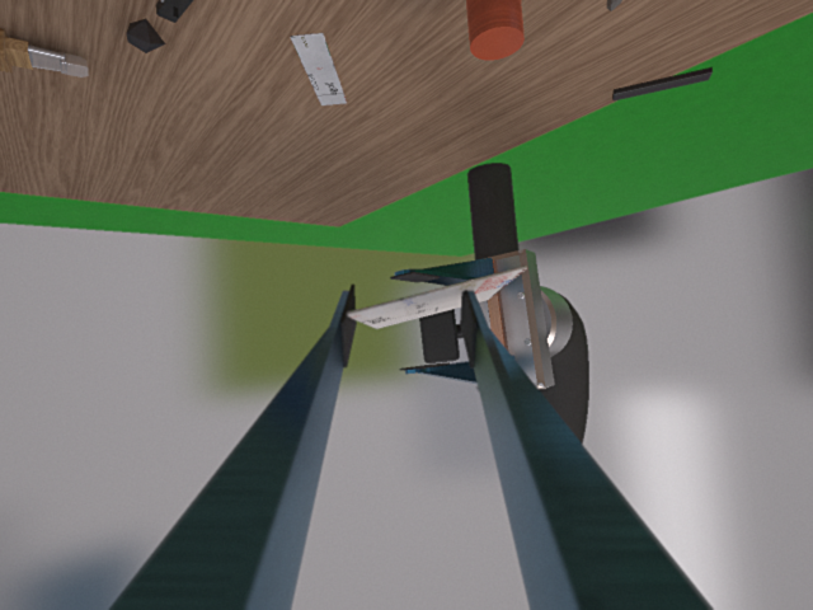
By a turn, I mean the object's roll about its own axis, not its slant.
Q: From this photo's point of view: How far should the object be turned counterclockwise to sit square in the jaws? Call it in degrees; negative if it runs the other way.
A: -14
